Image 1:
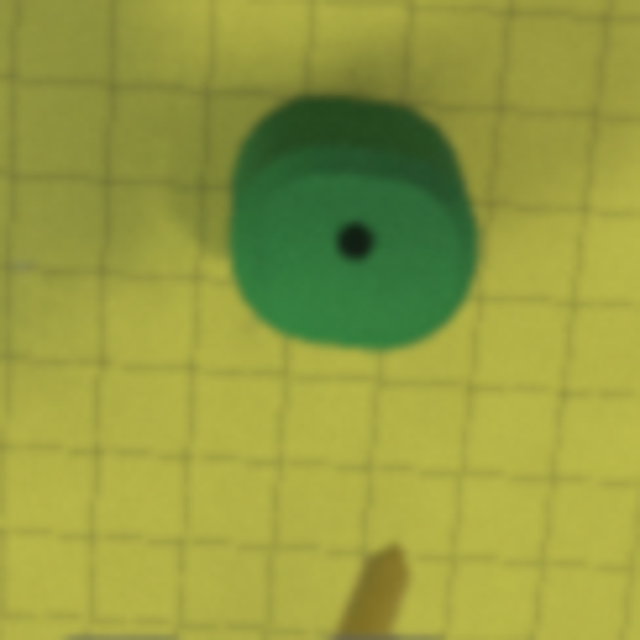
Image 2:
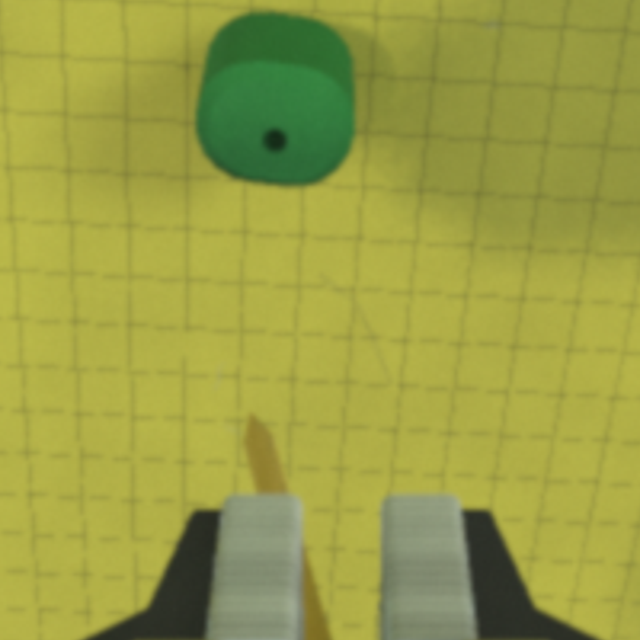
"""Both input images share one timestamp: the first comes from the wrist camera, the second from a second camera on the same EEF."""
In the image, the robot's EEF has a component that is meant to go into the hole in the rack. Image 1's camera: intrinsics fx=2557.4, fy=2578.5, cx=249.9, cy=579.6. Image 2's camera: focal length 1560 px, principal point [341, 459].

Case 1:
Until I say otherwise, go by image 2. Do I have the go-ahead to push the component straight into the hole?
Not yet. Swing the component's back end 11° to the left, pivoting on its tip. Then guide it straight in.
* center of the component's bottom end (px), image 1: [396, 545]
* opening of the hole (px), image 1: [355, 242]
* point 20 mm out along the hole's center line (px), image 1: [365, 321]
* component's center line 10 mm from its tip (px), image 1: [369, 616]
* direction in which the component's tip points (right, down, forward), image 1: [0.20, -0.39, 0.90]
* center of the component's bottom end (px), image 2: [251, 414]
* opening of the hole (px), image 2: [275, 140]
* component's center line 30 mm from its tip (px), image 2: [310, 628]
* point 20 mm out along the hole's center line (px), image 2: [269, 214]
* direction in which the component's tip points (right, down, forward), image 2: [-0.20, -0.58, 0.79]
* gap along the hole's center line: 6.04 cm
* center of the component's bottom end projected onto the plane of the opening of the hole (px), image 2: [274, 140]
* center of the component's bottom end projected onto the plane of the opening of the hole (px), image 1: [356, 243]
